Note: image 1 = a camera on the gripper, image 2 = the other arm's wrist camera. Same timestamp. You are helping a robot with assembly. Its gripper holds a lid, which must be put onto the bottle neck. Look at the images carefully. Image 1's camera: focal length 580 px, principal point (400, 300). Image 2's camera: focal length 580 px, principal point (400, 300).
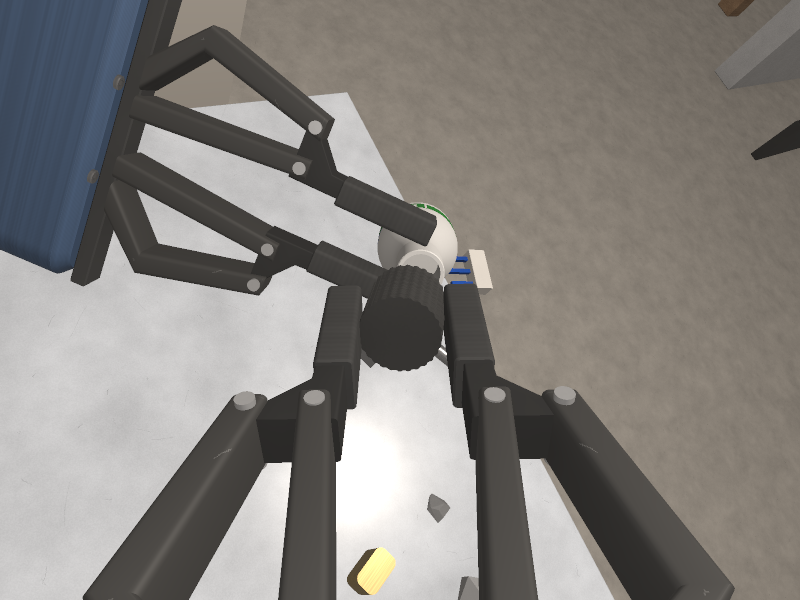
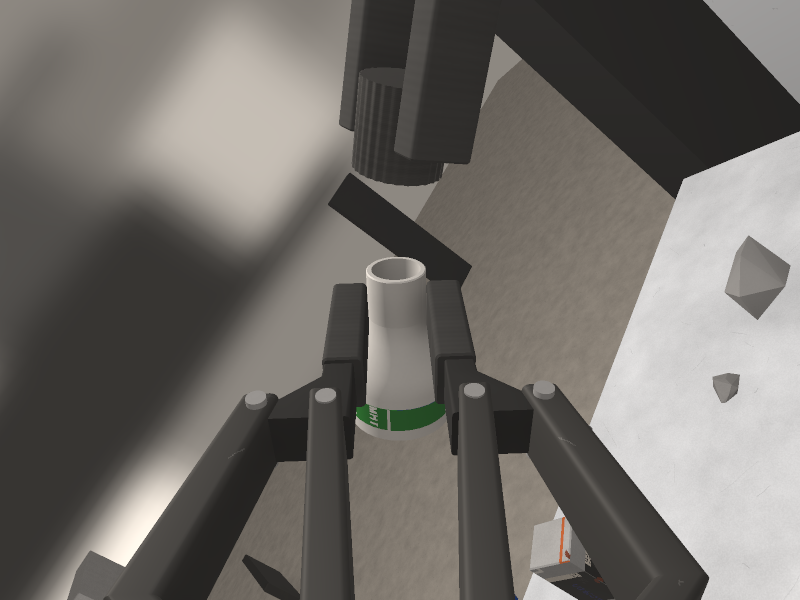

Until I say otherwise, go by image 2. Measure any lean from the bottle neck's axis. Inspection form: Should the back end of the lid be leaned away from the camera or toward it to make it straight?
The back end should be leaned 3° away from the camera.
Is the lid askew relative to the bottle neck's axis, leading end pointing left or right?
Left
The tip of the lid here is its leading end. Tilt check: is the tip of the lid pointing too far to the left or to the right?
left
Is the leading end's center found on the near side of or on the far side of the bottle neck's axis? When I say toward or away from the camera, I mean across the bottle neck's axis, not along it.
Near side
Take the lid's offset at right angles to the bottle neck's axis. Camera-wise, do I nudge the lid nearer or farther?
farther
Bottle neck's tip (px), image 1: (420, 273)
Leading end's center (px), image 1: (407, 299)
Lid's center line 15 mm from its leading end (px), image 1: (402, 322)
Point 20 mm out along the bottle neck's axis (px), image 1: (422, 291)
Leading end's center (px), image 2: (397, 168)
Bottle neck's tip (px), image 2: (395, 268)
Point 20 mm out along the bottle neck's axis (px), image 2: (393, 203)
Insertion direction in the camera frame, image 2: [0.03, 0.88, 0.48]
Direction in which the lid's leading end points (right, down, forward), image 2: [-0.12, 0.84, 0.53]
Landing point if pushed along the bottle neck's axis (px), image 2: (400, 276)
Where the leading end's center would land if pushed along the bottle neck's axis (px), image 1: (406, 271)
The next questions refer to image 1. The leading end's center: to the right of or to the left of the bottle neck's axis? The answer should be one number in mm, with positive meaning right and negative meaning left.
-4.8
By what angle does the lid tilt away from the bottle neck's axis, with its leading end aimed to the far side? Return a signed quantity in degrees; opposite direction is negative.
-6
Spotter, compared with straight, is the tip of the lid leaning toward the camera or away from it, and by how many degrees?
Toward the camera, 6°
